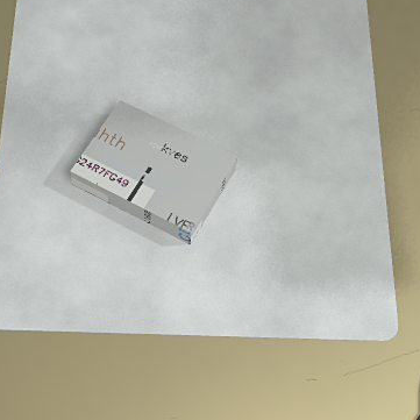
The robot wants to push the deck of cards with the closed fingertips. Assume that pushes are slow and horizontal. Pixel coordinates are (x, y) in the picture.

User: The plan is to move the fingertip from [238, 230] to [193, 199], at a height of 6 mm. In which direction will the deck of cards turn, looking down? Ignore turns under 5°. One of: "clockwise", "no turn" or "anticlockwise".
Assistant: no turn
